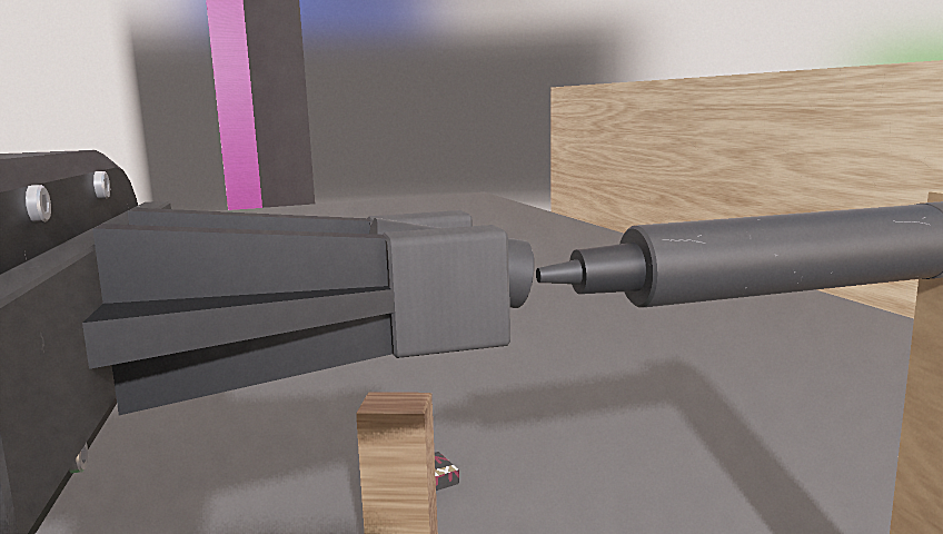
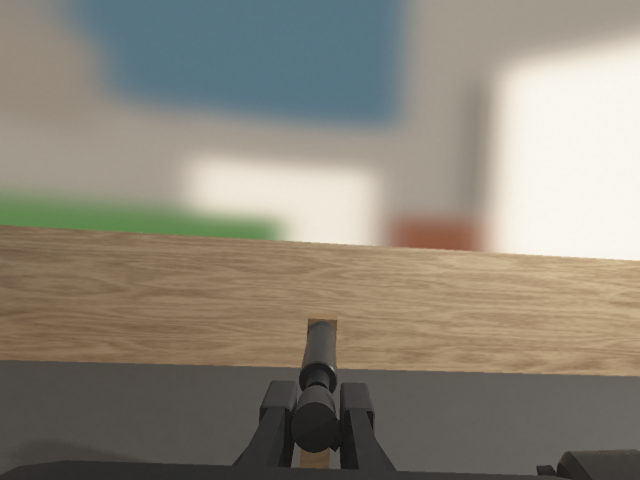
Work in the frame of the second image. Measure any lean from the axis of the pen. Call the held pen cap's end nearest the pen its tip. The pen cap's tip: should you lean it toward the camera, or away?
toward
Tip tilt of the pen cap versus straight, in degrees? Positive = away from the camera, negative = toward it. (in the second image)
+12°
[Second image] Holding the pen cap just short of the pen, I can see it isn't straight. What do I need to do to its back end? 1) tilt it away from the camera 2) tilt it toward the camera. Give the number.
1
